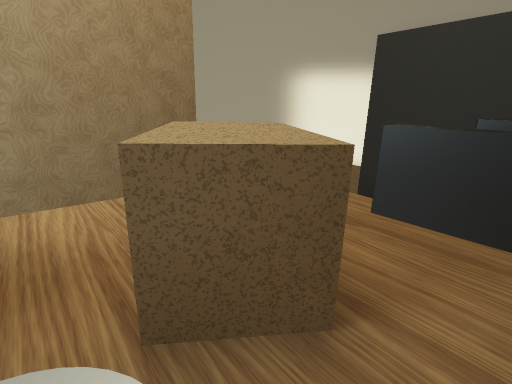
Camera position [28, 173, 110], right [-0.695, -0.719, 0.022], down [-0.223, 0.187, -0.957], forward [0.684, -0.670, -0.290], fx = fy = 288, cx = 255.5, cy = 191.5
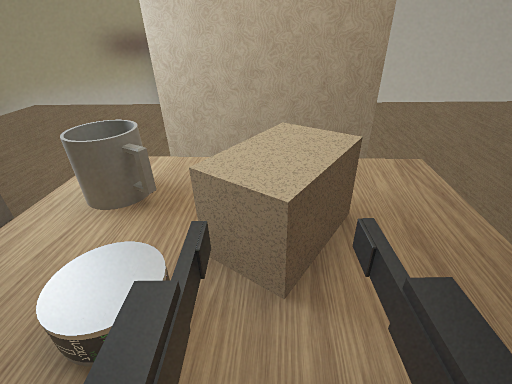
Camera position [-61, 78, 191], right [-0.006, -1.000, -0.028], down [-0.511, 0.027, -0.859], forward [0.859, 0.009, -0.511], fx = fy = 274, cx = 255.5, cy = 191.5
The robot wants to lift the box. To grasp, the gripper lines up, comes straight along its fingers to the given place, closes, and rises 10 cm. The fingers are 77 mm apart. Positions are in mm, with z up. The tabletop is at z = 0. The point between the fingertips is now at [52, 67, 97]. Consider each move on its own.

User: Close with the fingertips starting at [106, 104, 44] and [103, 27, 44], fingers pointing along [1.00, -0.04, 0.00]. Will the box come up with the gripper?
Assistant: No.

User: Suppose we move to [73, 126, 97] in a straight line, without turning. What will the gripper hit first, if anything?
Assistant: Nothing
